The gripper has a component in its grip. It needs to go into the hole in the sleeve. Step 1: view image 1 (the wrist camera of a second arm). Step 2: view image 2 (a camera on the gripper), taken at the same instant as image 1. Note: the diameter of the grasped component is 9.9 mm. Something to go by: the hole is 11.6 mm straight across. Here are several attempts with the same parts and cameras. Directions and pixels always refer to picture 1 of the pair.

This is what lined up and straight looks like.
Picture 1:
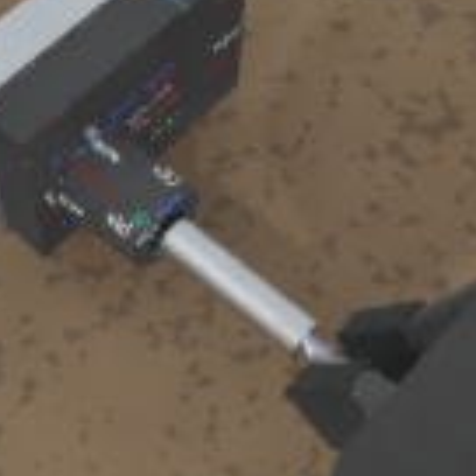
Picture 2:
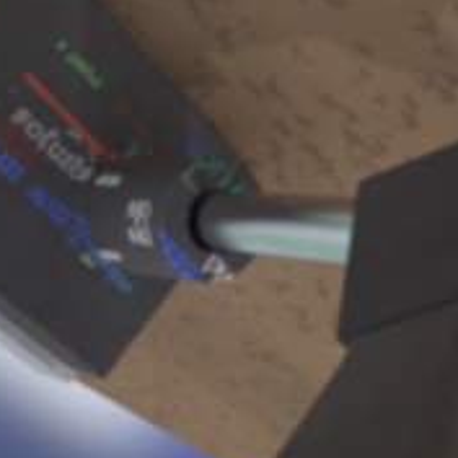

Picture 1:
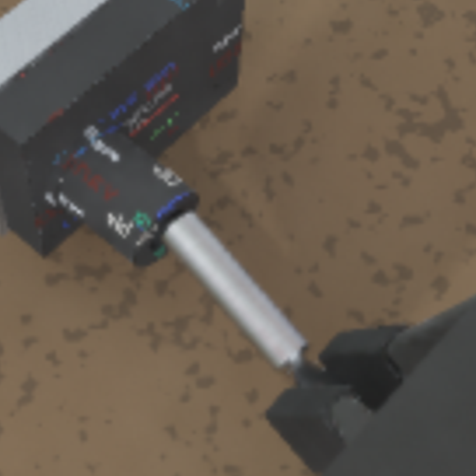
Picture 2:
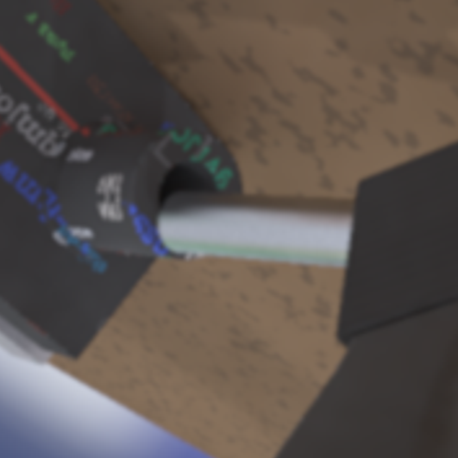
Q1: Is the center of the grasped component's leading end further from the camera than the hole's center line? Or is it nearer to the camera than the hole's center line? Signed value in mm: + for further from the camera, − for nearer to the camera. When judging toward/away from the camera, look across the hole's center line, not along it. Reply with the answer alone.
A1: -5.3
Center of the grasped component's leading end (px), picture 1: [175, 224]
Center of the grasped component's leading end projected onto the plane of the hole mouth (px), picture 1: [167, 217]

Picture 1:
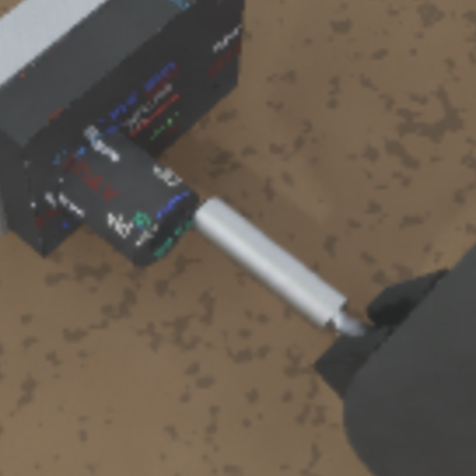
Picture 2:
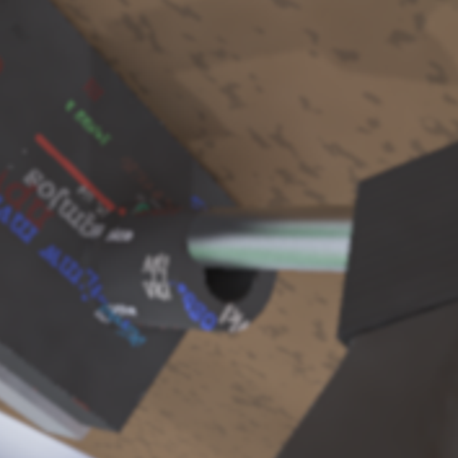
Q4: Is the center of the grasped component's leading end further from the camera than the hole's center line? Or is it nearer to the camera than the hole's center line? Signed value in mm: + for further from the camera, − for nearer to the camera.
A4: 3.6
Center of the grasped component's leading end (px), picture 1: [201, 211]
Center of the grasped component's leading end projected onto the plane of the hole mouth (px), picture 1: [194, 205]

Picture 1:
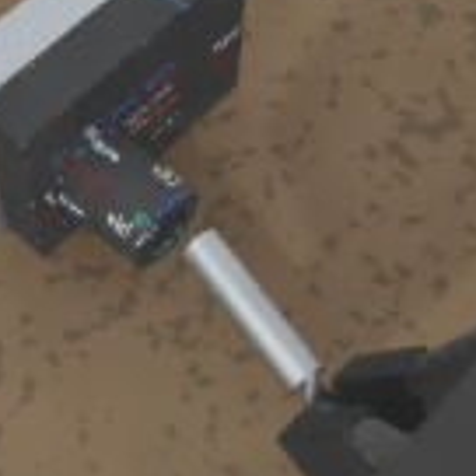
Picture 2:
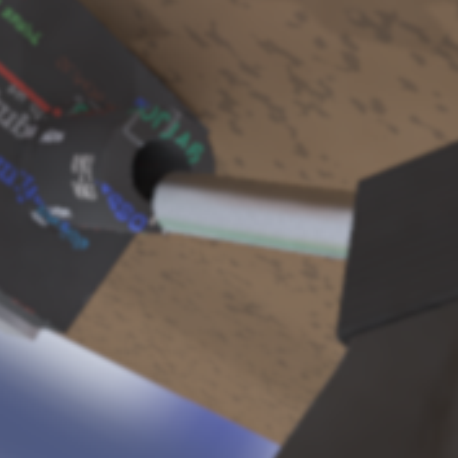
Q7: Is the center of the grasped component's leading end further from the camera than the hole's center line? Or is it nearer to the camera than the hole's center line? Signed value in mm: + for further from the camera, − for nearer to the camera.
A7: -5.5
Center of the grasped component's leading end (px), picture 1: [196, 241]
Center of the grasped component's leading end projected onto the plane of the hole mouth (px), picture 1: [167, 217]

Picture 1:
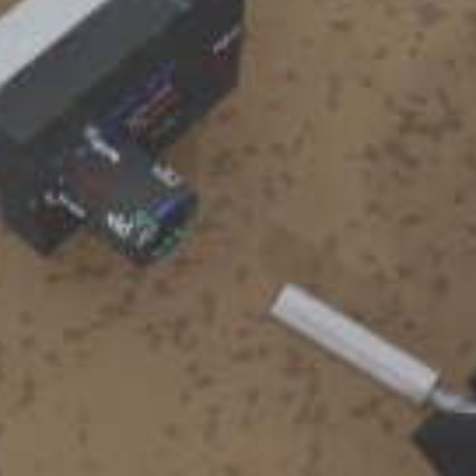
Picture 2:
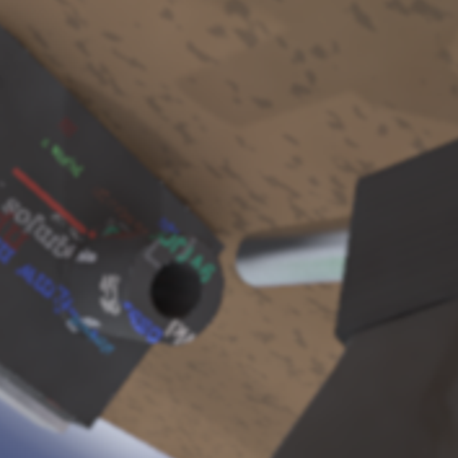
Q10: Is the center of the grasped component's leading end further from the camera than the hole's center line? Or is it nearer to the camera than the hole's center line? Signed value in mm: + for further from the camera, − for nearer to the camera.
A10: 6.3
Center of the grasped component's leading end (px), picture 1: [276, 299]
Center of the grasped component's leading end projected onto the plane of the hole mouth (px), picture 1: [183, 225]
